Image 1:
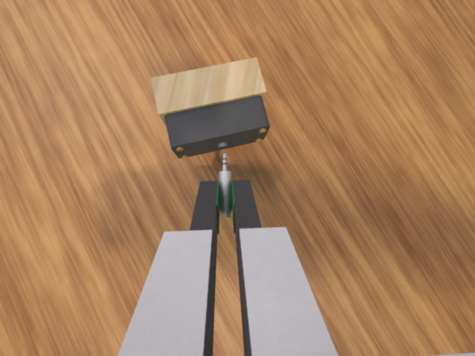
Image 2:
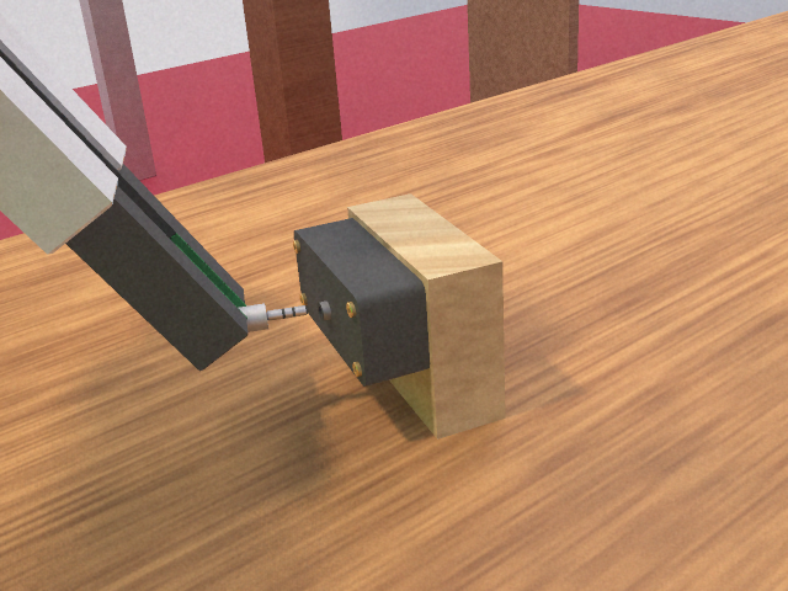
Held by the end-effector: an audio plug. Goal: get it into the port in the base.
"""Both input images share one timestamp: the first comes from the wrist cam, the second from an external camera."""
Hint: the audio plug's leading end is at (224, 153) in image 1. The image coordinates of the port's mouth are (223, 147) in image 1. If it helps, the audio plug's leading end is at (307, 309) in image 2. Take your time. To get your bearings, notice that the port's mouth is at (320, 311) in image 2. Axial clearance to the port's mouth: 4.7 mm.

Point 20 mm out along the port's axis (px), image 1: (229, 173)
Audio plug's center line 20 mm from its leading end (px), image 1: (225, 180)
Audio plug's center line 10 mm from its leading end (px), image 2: (278, 314)
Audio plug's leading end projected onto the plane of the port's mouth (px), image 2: (319, 306)
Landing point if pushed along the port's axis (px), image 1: (222, 147)
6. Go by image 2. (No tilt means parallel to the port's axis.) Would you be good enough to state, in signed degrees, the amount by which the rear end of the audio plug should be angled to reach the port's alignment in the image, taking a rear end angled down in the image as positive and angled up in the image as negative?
+5.0°
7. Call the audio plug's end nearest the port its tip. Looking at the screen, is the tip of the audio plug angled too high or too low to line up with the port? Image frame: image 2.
Too low
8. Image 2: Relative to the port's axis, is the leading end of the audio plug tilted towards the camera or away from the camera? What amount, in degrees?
10.8° towards
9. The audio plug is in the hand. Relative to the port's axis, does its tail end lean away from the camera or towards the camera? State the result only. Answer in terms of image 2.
Away
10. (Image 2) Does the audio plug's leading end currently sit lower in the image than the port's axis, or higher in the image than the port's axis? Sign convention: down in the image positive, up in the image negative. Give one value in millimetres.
-1.8
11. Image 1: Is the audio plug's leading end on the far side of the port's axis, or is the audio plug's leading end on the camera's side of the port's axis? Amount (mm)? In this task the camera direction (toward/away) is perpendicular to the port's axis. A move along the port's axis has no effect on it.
1.9 mm to the camera's side
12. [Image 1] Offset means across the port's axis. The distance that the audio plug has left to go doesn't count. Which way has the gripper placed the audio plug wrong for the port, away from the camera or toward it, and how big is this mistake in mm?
Toward the camera, 1.9 mm.
